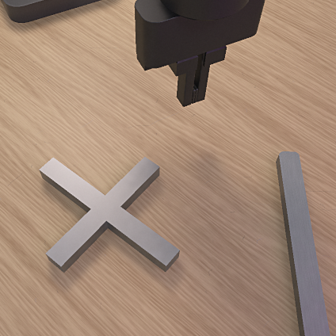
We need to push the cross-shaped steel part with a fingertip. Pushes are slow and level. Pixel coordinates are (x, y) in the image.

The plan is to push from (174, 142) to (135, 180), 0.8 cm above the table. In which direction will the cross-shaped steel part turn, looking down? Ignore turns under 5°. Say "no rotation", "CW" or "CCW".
no rotation
